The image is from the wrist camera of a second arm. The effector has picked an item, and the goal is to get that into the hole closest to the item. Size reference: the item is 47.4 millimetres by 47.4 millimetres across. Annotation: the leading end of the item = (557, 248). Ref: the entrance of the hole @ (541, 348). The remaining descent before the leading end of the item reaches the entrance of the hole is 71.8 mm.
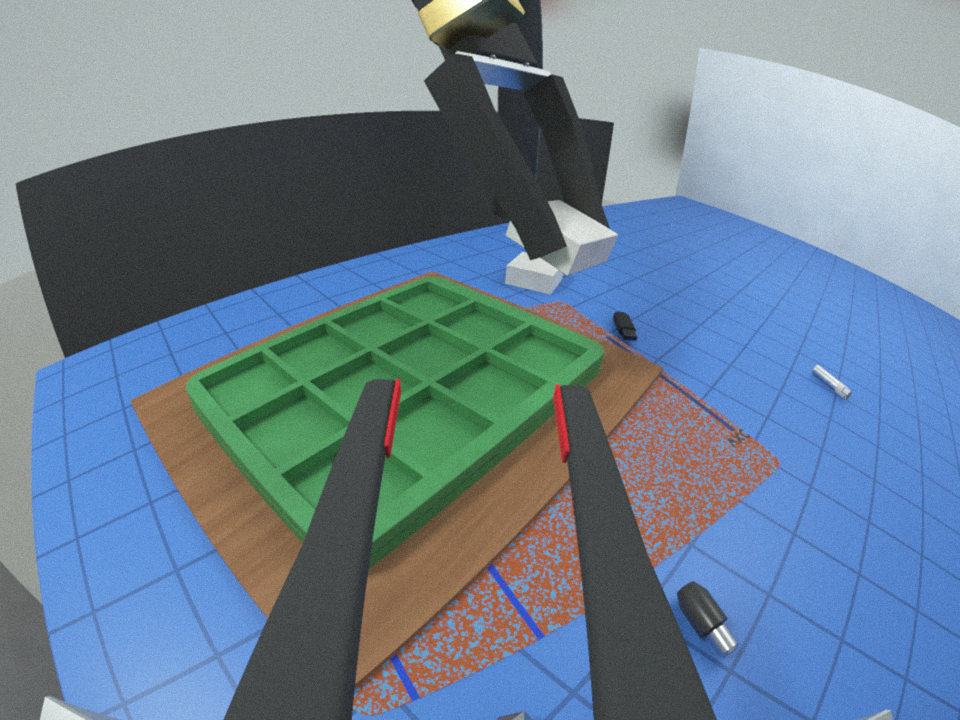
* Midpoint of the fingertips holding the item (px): (574, 246)
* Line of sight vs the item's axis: 68°
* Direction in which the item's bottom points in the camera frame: [-0.26, 0.73, 0.64]
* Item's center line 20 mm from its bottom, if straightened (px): (561, 218)

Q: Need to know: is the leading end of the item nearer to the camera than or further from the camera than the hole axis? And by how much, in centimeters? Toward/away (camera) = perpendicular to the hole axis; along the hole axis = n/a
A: Further, 0.1 cm

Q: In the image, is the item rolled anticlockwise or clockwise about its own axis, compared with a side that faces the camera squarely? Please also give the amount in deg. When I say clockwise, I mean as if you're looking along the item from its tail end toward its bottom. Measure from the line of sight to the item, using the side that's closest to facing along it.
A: Clockwise, 27°

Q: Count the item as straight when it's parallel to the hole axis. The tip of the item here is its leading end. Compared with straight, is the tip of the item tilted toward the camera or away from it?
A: The tip is tilted 5° away from the camera.

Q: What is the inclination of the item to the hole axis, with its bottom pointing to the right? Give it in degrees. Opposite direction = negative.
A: -12

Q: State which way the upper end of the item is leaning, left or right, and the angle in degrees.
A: Right, 12 degrees
